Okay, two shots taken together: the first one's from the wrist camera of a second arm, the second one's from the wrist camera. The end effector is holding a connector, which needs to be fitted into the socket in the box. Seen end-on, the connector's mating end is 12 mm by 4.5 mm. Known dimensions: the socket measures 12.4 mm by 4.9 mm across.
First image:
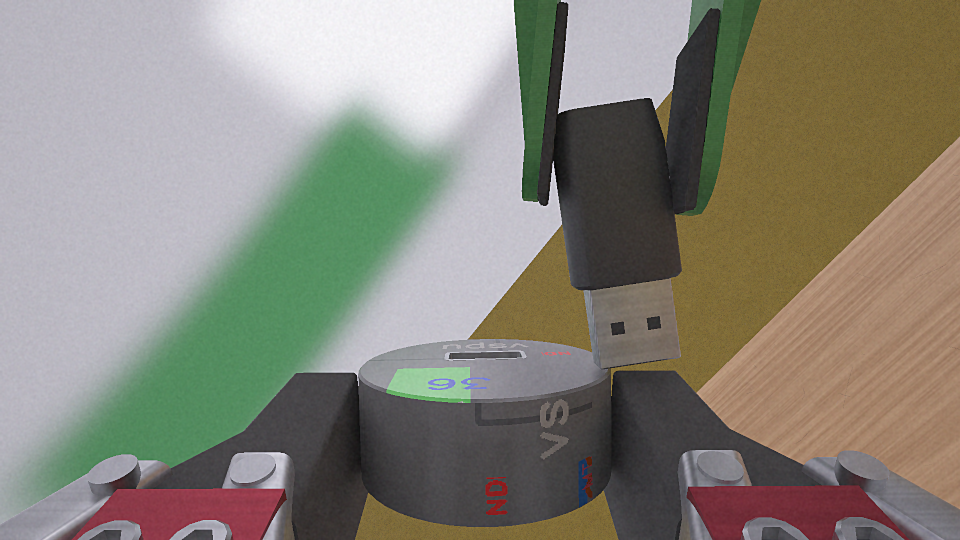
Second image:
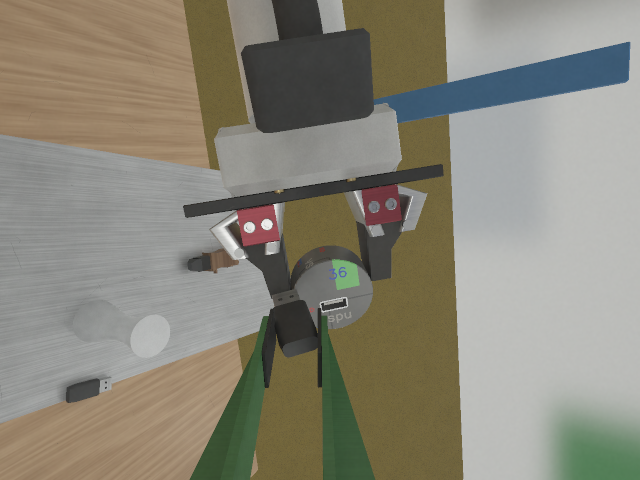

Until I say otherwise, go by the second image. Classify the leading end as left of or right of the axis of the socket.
Left
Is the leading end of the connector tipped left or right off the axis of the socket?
Left
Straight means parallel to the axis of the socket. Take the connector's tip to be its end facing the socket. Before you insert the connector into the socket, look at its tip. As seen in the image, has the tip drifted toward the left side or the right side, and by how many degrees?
The left side, 7.6 degrees
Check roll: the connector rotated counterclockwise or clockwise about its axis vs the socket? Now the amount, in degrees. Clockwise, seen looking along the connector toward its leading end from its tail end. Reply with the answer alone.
Clockwise, 0.9°
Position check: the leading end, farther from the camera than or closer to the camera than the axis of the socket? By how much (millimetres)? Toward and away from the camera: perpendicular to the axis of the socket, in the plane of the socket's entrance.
Closer, 11.1 mm
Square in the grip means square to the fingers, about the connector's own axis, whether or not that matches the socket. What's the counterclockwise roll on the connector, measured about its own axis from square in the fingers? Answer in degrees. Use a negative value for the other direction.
+8.4
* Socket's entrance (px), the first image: (485, 355)
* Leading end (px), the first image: (636, 360)
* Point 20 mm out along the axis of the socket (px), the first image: (483, 239)
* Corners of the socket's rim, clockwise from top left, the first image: (449, 353), (519, 351), (522, 357), (448, 359)
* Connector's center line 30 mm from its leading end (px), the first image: (608, 160)
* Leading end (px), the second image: (284, 295)
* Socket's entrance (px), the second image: (334, 304)
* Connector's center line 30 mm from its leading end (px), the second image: (297, 334)
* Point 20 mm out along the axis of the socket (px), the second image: (341, 330)
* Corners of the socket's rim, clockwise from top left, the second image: (320, 303), (345, 297), (346, 306), (322, 311)
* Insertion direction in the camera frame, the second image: [-0.12, -0.40, 0.91]
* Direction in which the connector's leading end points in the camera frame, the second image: [-0.25, -0.38, 0.89]
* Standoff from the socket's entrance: 1.3 mm
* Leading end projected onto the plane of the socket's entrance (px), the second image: (284, 294)
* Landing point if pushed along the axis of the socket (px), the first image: (636, 369)
